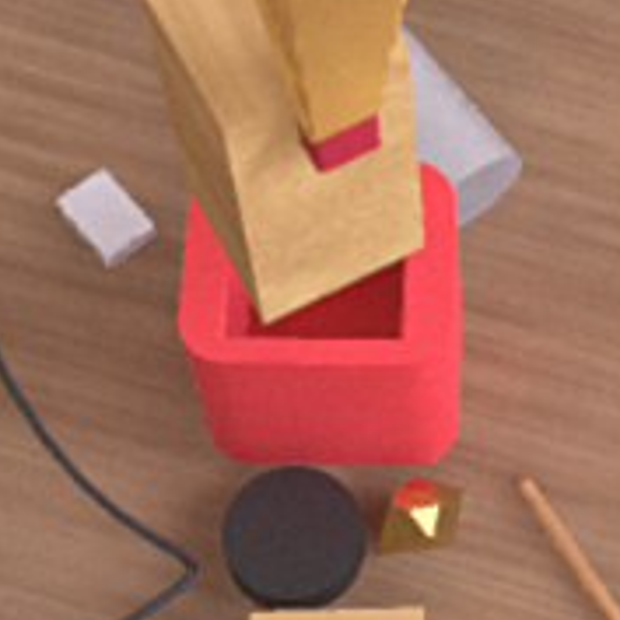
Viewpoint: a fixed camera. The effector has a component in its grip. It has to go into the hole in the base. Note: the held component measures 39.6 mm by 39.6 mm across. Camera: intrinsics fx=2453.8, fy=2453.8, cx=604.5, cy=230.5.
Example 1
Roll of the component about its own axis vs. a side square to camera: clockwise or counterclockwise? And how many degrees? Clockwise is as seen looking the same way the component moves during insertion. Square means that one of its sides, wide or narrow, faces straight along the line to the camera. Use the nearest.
18 degrees counterclockwise
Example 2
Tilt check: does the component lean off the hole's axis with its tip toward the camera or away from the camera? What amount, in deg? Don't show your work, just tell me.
0 degrees
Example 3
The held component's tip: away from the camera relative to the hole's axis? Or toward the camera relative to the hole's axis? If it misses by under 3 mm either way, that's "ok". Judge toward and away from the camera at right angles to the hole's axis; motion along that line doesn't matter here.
toward
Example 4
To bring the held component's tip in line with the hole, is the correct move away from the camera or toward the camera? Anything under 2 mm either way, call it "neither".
away
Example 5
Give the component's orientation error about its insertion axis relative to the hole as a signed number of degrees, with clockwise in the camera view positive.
-30°
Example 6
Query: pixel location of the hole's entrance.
(317,258)
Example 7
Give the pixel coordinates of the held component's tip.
(305,215)
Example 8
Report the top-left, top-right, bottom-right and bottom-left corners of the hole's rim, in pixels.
(236,182), (407,184), (400,338), (223,336)
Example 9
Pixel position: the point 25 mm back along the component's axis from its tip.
(295,160)
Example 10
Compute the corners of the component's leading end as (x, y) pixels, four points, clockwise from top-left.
(187,185), (343,112), (424,245), (264,323)
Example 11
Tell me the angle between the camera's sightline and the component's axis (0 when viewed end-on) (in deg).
29
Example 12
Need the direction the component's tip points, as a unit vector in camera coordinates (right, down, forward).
[-0.03, 0.47, 0.88]
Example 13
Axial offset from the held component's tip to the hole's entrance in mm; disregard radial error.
31.8 mm
